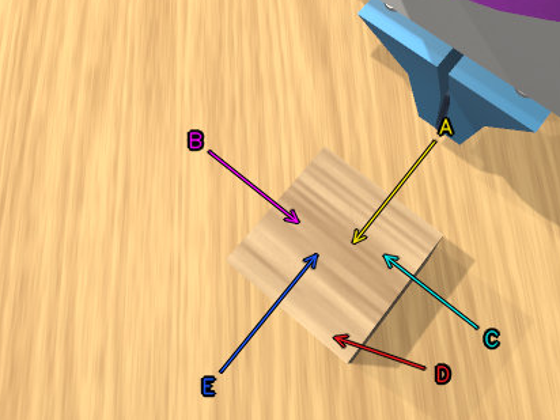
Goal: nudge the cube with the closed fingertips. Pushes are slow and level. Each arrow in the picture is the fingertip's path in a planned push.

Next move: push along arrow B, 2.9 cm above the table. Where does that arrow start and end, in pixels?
From (209, 151) to (297, 221)

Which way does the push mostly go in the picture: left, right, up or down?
right

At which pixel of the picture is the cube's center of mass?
(338, 260)

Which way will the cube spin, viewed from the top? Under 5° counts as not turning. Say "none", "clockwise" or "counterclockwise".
none
